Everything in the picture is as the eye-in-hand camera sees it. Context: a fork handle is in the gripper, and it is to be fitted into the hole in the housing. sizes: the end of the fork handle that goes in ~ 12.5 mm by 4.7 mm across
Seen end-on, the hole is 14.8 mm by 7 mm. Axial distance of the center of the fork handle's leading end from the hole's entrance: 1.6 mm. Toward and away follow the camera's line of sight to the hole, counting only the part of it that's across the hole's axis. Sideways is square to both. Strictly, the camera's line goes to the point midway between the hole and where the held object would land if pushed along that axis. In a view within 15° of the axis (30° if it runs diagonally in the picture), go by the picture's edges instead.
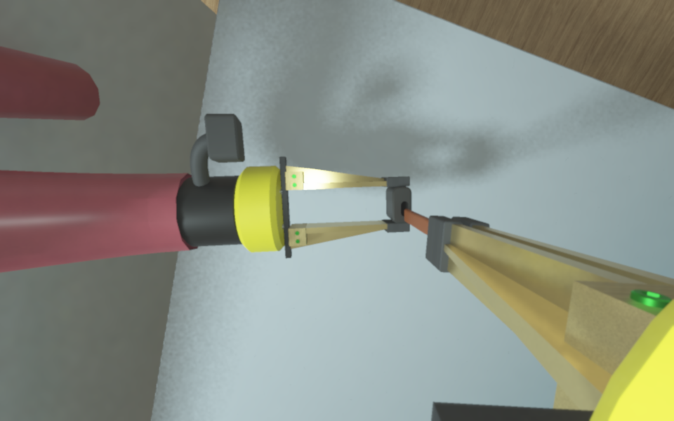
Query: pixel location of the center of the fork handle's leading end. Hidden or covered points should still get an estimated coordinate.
[405, 214]
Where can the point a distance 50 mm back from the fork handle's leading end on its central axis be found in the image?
[422, 223]
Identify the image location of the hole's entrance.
[404, 208]
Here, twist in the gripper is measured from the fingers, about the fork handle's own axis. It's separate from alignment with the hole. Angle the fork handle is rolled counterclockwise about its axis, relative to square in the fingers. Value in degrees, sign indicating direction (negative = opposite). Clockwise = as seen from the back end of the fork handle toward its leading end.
5.3
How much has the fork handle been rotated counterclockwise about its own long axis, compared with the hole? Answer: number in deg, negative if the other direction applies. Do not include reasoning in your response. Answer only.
0.6
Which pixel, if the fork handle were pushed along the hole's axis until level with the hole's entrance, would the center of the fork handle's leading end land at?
[405, 214]
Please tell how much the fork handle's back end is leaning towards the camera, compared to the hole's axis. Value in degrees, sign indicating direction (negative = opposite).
0.0
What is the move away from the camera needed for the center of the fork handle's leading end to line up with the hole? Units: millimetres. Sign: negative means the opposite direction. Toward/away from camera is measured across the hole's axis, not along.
-3
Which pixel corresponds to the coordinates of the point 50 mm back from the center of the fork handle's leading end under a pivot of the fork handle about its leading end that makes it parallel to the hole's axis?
[422, 223]
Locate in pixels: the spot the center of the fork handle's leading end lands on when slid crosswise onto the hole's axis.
[405, 209]
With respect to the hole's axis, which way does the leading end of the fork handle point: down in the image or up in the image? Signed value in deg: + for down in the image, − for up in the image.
0.0
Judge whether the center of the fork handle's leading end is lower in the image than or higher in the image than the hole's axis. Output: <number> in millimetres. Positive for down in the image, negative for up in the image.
4
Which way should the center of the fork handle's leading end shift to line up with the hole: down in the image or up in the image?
Up
